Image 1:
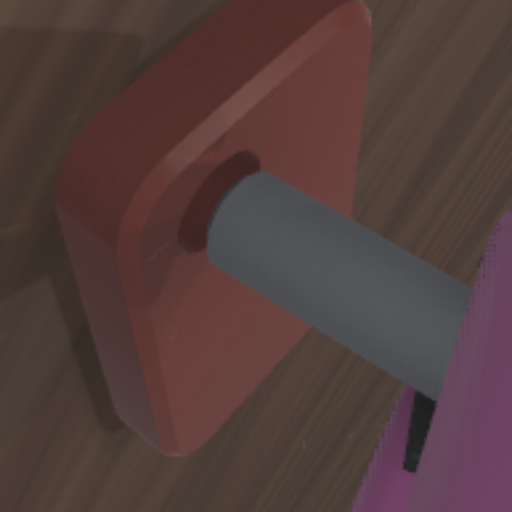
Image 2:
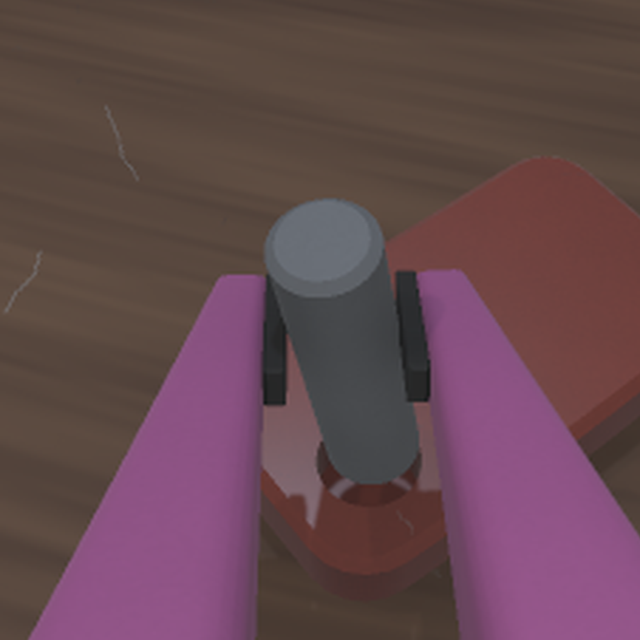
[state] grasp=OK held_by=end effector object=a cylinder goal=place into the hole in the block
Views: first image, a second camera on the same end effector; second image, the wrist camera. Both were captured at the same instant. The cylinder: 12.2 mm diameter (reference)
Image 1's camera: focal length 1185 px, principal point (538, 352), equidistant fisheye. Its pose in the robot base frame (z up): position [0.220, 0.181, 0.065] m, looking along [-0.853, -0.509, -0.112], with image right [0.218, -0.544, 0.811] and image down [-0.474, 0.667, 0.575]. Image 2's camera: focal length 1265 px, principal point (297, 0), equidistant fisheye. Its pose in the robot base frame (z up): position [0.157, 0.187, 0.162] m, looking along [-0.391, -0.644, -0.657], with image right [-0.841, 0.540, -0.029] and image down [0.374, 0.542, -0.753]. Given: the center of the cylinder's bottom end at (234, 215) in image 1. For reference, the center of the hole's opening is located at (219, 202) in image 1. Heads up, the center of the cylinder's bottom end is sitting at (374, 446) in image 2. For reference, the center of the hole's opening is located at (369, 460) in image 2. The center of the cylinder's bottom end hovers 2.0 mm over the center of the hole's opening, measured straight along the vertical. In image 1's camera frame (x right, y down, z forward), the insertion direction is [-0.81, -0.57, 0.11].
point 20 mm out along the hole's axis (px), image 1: (356, 302)

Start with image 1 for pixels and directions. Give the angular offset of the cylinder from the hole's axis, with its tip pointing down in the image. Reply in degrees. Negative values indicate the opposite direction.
+4.8

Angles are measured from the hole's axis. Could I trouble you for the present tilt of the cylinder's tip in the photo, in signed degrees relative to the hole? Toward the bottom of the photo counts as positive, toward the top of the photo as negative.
+4.8°
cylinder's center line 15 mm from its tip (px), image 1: (338, 276)

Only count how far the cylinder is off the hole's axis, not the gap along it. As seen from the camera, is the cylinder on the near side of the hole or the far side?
far

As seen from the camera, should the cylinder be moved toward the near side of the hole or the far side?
near
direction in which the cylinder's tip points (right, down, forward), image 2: [0.16, 0.71, 0.69]

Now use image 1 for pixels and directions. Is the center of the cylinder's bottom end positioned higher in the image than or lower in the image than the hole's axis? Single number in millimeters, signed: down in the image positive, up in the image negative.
0
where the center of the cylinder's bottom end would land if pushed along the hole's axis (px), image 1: (222, 205)
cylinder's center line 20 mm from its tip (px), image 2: (356, 376)

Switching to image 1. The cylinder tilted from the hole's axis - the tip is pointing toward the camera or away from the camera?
away

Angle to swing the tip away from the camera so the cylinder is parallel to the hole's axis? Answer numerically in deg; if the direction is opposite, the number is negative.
-6.4
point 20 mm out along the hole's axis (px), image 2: (371, 382)
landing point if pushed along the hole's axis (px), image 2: (373, 453)

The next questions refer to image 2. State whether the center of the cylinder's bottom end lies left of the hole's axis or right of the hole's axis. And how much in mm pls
right, 1 mm

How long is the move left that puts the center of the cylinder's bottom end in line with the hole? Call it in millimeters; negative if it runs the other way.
+1

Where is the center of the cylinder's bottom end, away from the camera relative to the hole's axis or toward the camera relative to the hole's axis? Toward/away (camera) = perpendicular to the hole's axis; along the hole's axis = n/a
away

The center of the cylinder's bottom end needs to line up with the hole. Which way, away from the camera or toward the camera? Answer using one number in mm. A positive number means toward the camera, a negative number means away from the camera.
+1
